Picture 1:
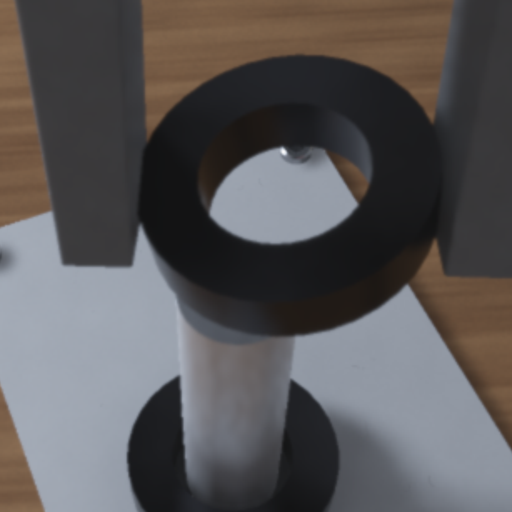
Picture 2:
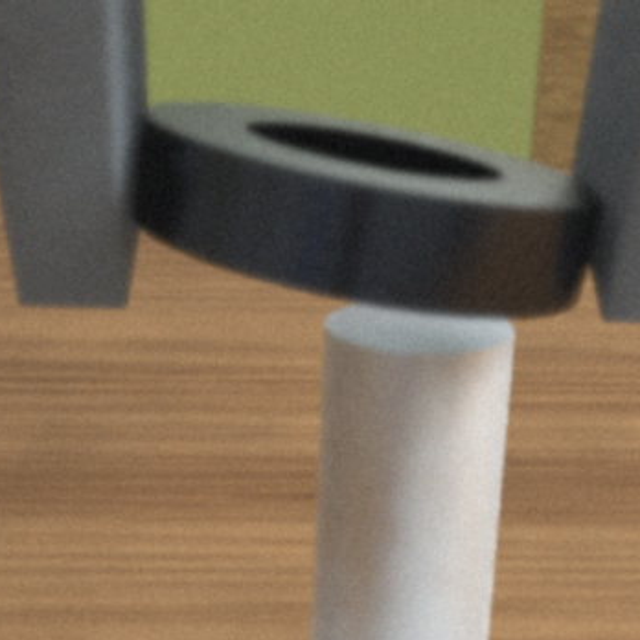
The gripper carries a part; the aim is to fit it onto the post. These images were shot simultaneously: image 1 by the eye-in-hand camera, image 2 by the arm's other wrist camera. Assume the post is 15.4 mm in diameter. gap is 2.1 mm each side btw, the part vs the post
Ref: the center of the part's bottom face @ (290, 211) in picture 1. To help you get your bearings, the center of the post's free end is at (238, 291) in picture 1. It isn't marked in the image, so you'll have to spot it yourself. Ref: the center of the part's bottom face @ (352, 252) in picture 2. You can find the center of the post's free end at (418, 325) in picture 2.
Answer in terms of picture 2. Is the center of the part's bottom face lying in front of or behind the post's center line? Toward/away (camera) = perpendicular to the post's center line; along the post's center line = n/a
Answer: In front

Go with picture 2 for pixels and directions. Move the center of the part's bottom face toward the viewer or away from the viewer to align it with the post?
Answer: Away

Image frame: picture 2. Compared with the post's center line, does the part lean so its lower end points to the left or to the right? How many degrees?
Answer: 9.1 degrees left

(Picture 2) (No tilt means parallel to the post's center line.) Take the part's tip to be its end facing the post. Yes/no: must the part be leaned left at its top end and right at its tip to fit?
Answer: yes

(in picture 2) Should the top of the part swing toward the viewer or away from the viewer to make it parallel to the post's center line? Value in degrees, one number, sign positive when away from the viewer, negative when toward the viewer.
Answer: -3.2

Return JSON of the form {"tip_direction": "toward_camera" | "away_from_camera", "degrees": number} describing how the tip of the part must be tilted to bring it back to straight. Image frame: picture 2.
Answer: {"tip_direction": "away_from_camera", "degrees": 3.2}
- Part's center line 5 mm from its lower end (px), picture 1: (286, 186)
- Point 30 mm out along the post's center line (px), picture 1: (243, 122)
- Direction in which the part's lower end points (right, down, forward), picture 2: [-0.17, 0.93, 0.32]
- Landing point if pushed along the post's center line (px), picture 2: (347, 347)
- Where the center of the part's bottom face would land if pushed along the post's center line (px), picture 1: (286, 249)
